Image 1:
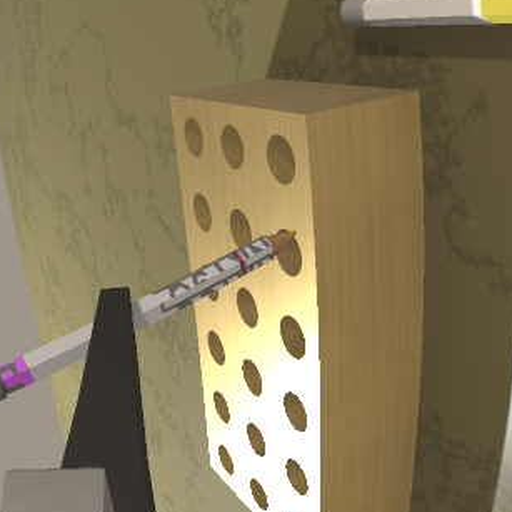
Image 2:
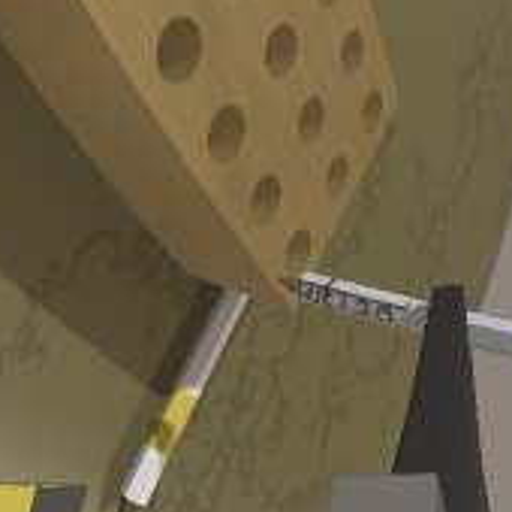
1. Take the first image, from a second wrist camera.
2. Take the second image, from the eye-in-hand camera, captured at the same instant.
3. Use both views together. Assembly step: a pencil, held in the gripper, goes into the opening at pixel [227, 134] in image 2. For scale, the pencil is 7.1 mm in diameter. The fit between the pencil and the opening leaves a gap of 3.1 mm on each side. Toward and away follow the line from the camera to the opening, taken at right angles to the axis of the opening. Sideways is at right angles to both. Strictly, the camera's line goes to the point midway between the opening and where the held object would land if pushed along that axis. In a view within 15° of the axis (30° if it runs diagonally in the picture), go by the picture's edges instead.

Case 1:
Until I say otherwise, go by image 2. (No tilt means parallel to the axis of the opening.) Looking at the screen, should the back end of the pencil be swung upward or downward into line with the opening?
downward

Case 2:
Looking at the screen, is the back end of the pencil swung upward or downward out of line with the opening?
upward

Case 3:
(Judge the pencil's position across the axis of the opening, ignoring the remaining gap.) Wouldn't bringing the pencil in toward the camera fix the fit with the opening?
Yes

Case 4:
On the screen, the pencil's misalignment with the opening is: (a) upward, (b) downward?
(b) downward

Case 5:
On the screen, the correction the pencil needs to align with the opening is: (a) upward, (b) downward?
(a) upward

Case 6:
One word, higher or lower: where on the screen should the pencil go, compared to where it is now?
higher

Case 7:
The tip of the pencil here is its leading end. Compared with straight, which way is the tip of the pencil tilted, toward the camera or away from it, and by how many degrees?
Away from the camera, 11°
